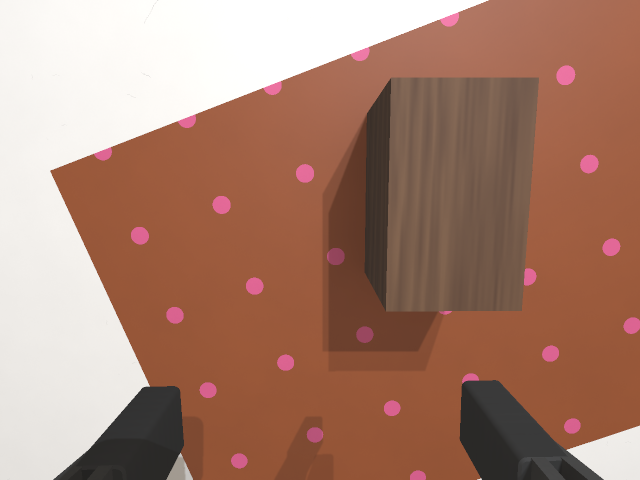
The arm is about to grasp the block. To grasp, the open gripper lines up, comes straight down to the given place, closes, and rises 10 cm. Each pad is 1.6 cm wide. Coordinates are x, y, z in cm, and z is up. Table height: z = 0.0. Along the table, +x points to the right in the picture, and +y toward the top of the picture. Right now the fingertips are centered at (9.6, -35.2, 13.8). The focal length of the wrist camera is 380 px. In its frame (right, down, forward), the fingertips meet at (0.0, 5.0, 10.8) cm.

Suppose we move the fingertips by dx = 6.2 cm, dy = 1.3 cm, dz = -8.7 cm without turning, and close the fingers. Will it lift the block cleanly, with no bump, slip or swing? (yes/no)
yes

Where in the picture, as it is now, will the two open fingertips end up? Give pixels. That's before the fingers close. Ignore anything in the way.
(364, 290) and (519, 288)

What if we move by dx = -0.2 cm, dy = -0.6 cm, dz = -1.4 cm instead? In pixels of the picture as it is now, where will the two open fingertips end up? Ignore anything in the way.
(192, 407) and (437, 402)

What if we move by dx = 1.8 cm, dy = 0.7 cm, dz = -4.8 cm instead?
(268, 329) and (462, 325)

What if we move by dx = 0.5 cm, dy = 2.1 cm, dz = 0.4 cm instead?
(192, 354) and (487, 348)

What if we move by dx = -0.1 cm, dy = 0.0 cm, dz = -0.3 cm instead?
(183, 411) and (454, 406)

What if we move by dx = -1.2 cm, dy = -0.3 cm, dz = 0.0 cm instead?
(141, 426) and (418, 421)

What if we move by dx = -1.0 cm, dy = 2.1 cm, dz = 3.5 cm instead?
(57, 426) and (480, 418)
